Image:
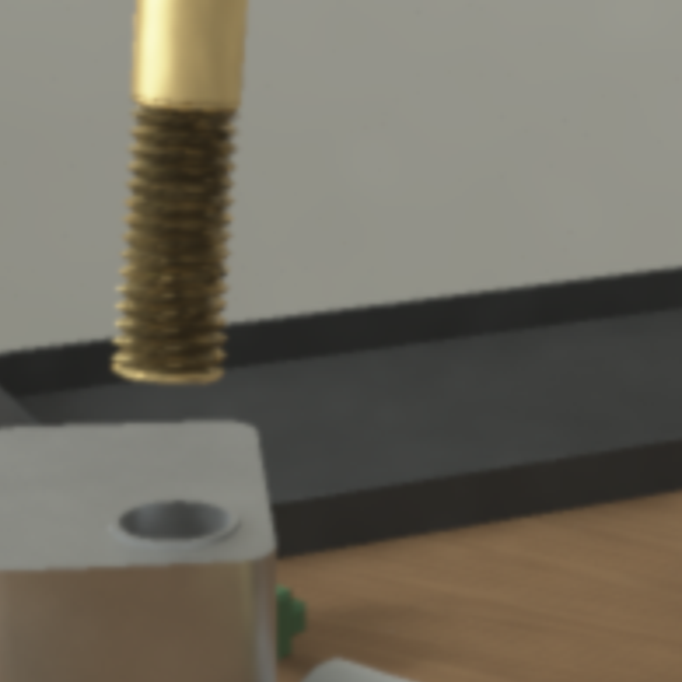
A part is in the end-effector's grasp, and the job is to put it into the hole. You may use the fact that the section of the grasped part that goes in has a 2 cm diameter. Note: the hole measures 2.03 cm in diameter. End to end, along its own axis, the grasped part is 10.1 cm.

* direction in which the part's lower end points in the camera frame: [-0.11, 0.98, 0.16]

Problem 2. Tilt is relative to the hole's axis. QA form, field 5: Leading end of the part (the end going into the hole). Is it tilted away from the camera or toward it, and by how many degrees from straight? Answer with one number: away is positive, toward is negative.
-9°

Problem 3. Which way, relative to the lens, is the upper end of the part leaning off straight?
Away from the lens
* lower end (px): (168, 374)
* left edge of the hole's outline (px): (118, 522)
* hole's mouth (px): (175, 520)
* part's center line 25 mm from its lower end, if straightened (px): (165, 243)
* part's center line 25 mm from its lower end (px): (177, 239)
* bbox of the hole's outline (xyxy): [118, 500, 231, 540]
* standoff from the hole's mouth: 28.2 mm

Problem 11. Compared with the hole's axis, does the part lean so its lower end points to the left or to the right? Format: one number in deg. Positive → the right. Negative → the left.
-5
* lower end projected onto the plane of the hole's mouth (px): (171, 517)
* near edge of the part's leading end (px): (169, 382)
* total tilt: 10°
